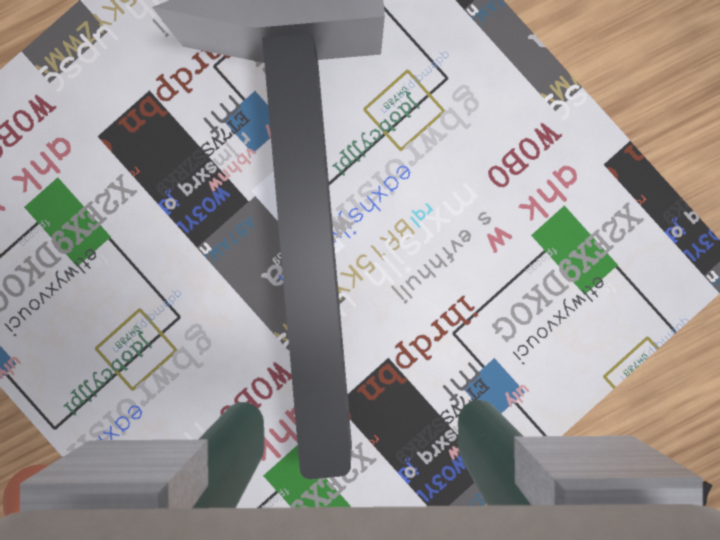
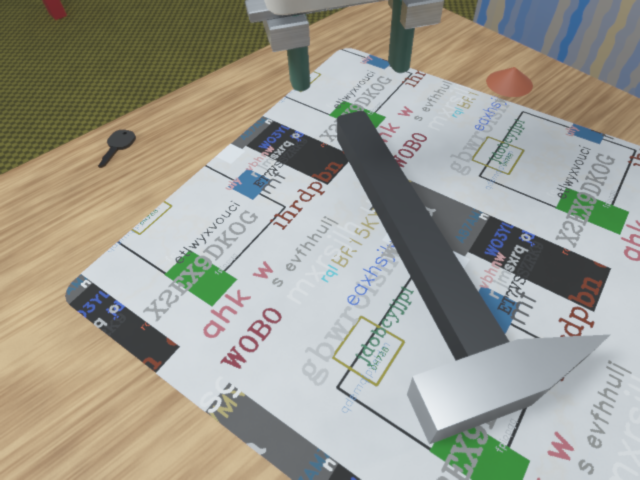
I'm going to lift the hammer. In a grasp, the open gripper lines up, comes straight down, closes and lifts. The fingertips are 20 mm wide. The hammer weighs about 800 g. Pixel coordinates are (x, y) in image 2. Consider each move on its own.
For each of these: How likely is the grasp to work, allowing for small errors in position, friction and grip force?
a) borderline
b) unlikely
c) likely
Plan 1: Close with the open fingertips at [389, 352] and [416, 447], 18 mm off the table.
b
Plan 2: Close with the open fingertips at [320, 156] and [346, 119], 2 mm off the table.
b
